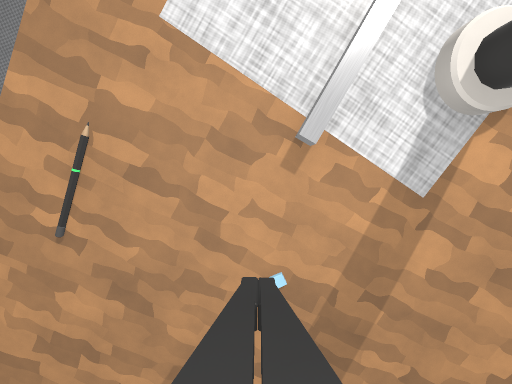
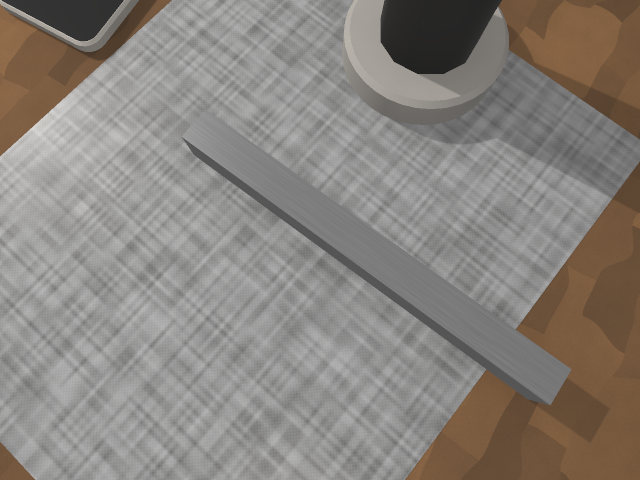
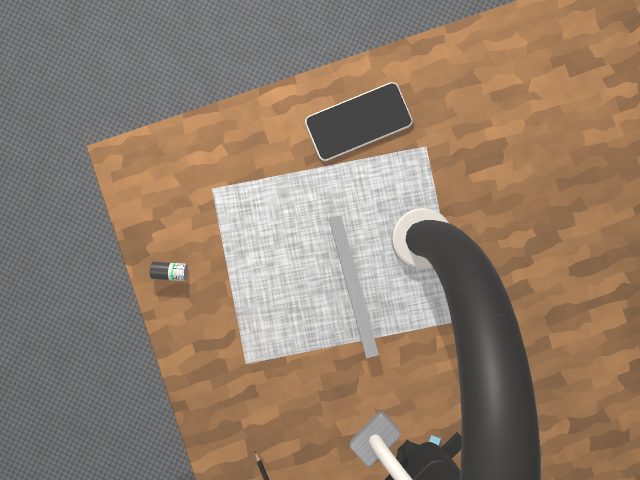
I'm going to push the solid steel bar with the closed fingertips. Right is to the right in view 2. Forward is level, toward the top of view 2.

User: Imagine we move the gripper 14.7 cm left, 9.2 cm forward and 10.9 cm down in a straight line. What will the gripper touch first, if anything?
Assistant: The solid steel bar
